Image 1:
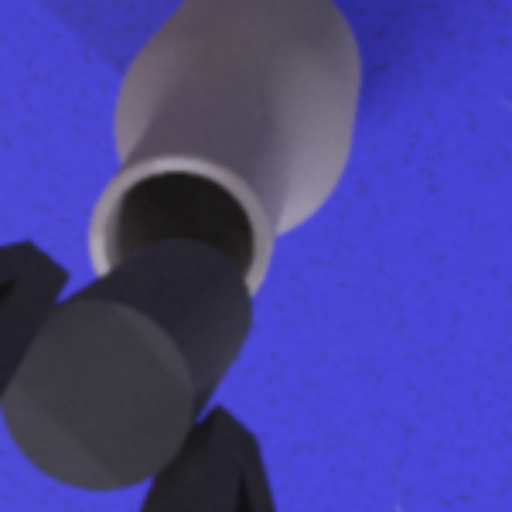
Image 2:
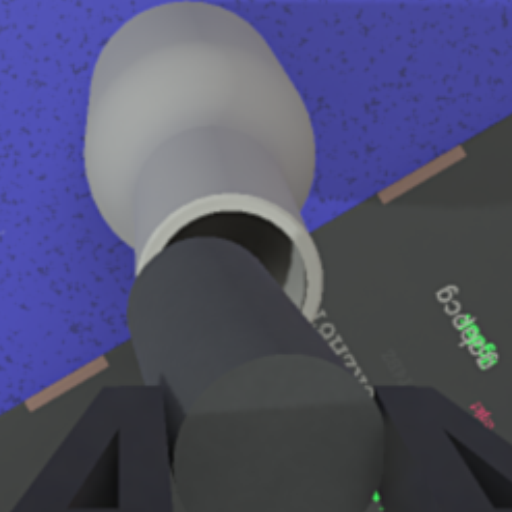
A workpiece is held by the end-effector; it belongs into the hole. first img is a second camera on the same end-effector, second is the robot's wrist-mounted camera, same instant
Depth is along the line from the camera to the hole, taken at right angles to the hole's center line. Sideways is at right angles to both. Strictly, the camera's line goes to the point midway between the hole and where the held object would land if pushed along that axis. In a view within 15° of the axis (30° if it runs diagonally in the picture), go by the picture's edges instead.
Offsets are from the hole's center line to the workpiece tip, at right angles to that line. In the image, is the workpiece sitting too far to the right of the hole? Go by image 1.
Yes

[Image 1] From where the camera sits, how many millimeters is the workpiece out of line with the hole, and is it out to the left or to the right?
3.0 mm, to the right

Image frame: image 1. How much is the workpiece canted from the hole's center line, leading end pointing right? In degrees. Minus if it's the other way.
7

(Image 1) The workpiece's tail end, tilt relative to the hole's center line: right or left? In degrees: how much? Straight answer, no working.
Left, 7°

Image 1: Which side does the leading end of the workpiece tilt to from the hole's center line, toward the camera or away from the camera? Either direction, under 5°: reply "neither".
neither

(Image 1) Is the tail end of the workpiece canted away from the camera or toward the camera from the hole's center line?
Toward

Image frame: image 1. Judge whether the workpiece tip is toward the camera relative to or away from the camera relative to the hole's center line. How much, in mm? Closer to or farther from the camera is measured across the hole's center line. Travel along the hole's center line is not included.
Away, 2.6 mm

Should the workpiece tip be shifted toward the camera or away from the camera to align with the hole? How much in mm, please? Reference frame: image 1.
Toward, 2.6 mm

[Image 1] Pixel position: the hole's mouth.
[179, 243]

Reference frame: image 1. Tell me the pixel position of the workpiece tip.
[182, 308]

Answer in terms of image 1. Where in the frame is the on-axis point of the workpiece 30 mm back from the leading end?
[101, 390]

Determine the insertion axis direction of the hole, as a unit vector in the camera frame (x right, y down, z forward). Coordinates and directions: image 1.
[-0.02, -0.27, 0.96]

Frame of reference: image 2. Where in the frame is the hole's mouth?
[229, 285]

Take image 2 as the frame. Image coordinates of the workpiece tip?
[201, 309]

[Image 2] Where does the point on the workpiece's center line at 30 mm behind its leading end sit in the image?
[275, 446]

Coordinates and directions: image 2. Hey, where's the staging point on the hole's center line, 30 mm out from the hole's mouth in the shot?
[256, 402]

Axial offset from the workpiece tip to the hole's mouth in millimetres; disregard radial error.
11.3 mm

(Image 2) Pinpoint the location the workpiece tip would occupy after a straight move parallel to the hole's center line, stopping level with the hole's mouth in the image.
[195, 272]

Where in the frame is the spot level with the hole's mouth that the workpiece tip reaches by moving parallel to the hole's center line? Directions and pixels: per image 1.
[195, 275]

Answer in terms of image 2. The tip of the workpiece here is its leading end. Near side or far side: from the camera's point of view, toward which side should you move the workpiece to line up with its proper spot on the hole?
Far side

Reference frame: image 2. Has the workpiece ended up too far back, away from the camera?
No
